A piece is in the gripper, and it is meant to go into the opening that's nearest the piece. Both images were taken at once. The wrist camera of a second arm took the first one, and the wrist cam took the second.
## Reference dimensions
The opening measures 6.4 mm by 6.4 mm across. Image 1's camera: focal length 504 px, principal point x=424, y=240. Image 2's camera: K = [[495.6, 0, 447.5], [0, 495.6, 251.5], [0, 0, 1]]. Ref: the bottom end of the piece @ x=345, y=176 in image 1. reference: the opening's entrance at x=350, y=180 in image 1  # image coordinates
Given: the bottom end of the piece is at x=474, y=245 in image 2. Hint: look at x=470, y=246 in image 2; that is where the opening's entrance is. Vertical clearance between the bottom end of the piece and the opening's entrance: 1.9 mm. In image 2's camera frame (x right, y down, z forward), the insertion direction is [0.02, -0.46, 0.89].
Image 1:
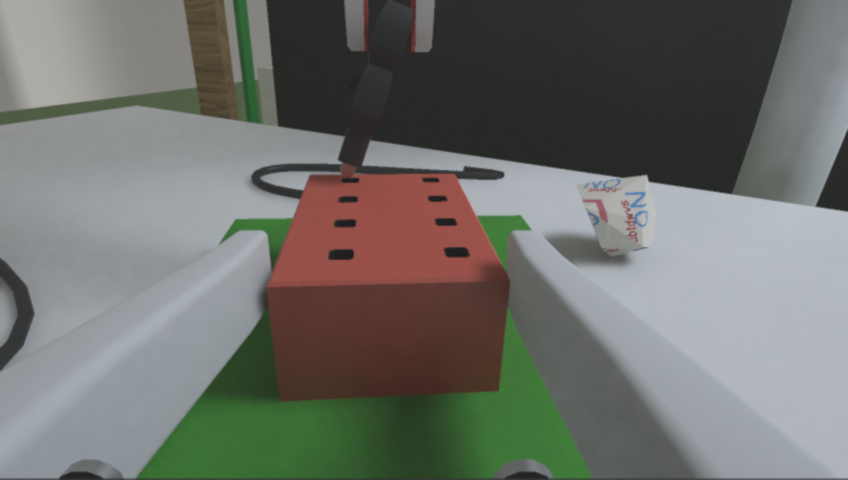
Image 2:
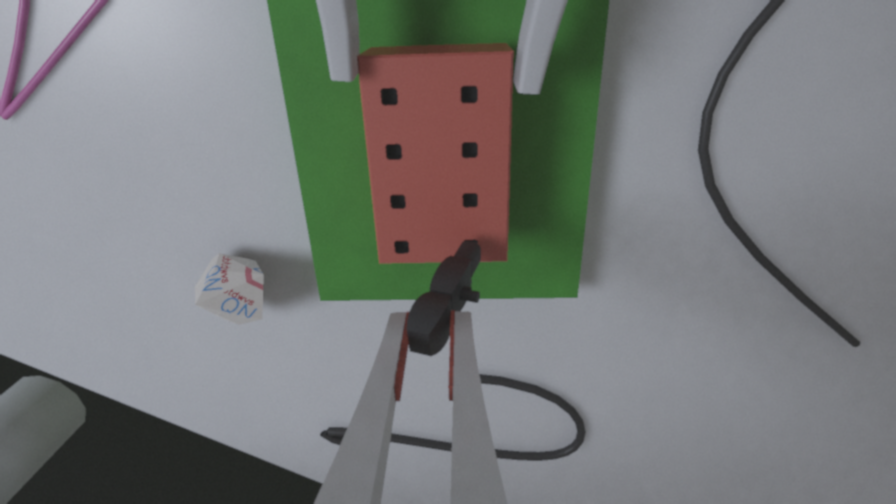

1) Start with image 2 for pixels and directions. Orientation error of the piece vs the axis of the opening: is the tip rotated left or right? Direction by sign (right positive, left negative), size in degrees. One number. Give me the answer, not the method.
19
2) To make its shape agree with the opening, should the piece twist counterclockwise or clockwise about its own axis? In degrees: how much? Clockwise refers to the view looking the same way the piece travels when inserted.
0°
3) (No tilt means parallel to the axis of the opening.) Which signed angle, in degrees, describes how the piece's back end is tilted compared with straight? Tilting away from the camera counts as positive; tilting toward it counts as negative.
+7°
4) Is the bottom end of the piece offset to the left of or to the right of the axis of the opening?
Right
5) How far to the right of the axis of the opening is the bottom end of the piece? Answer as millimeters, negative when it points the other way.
2
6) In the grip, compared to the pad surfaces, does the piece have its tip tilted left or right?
Right
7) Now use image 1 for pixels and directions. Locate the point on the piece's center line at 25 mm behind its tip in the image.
x=365, y=112
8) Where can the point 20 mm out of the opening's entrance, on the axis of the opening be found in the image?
x=348, y=128
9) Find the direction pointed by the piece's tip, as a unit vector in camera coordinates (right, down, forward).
[-0.34, 0.91, 0.24]
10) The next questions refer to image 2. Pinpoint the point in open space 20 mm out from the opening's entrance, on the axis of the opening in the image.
x=471, y=268
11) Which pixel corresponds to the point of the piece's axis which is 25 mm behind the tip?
x=456, y=278
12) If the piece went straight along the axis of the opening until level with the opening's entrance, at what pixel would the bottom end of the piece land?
x=474, y=243
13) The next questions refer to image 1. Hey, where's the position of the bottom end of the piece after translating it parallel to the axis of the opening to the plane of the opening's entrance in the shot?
x=345, y=181
